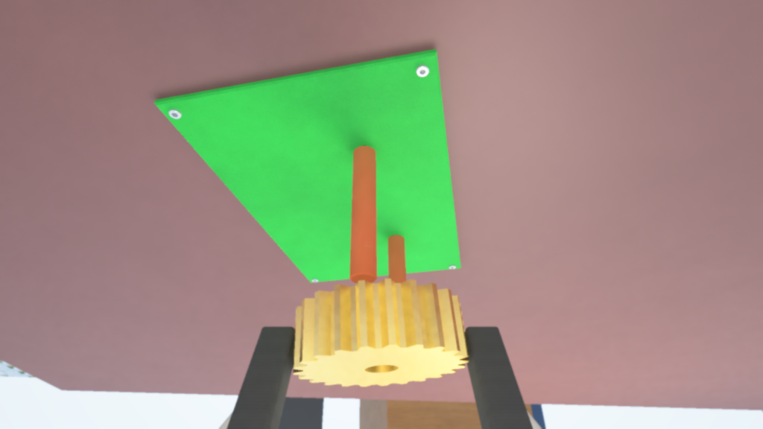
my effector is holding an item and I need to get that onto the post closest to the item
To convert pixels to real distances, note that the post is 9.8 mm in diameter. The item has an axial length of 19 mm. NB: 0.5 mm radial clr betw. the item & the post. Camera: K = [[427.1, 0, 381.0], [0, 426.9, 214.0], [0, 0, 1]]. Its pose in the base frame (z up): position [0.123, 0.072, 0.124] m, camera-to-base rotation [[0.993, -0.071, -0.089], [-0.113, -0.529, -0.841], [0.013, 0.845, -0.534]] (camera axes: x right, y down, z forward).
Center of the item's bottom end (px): [378, 311]
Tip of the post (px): [363, 279]
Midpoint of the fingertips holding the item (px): [380, 337]
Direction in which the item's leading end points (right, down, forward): [-0.06, -0.85, 0.53]
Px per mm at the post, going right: 2.8
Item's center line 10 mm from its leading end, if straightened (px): [378, 341]
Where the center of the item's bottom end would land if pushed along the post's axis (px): [378, 278]
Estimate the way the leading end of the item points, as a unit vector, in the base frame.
[-0.05, 0.01, -1.00]
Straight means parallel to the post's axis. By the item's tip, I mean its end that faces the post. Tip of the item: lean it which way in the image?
Right
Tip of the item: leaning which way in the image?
Left
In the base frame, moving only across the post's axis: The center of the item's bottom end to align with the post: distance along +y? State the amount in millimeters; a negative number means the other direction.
0.2
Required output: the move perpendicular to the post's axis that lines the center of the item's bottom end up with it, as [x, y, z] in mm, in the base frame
[-5.3, 0.2, 0.0]
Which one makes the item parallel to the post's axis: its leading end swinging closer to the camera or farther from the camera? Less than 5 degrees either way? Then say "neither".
neither
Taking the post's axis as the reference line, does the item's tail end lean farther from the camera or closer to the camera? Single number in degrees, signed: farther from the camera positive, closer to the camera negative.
0
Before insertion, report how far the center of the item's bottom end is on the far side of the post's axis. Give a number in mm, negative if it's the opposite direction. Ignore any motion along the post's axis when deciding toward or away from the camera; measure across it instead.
-0.5
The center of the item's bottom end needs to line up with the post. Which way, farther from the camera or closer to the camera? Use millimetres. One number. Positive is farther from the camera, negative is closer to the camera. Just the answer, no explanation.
0.5
